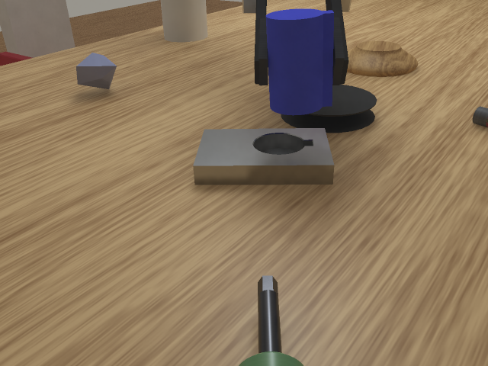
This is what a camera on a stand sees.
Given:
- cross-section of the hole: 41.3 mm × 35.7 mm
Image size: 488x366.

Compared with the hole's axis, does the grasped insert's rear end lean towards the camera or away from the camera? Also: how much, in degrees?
0 degrees

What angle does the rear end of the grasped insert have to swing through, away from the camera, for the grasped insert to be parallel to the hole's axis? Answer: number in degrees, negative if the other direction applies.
0

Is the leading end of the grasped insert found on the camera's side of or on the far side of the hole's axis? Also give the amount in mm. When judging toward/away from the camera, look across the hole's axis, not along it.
0.0 mm

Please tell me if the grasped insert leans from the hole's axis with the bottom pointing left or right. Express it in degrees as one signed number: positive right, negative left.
2

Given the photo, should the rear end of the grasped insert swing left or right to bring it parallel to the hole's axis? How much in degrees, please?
right, 2 degrees
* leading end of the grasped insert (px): (296, 105)
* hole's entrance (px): (279, 143)
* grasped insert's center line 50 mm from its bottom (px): (294, 28)
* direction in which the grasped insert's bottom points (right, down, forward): [0.07, 0.87, 0.49]
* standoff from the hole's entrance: 27.6 mm
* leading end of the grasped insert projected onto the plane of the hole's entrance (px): (295, 143)
